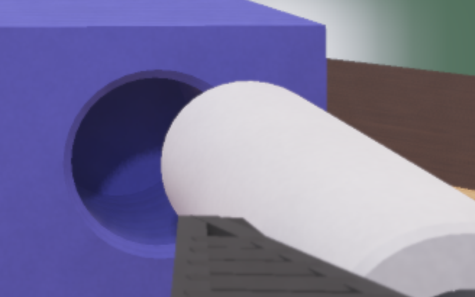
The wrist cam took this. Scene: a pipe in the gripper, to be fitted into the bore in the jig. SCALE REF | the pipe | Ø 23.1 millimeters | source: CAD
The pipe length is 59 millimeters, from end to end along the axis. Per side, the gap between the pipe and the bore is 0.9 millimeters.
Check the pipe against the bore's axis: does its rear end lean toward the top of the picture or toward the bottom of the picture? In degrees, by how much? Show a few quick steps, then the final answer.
Tip at [249, 167]
30 mm back along its center line: [334, 243]
If it were straight, that would be at [354, 244]
The difference has a component of 0.6 px toward the top of the picture
At about 9.36 px/mm, that's 0.6 / 9.36 = 0.1 mm
Its rear end leans asin(0.1 / 30) = 0° that way
Answer: 0°
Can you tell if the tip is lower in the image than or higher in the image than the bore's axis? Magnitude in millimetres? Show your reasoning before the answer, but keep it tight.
Tip at [249, 167], bore at [158, 164]
Gap along the axis ≈ 13.2 mm
Pushed straight in, it lands at [216, 142]
Its miss has a component of 22.6 px toward the top of the picture
Scale that way ≈ 6.8 px/mm
Offset = 22.6 / 6.8 = 3.3 mm
Answer: higher, 3.3 mm
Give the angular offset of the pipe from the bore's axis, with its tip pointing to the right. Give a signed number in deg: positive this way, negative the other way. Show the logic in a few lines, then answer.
Tip at [249, 167]
30 mm back along its center line: [334, 243]
If it were straight, that would be at [354, 244]
The difference has a component of 20.2 px to the left
At about 9.59 px/mm, that's 20.2 / 9.59 = 2.1 mm
Its rear end leans asin(2.1 / 30) = 4° that way, so its tip points to the right
Answer: 4
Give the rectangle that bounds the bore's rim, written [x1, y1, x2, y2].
[73, 80, 244, 247]
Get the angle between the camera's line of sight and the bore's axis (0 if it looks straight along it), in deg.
21°
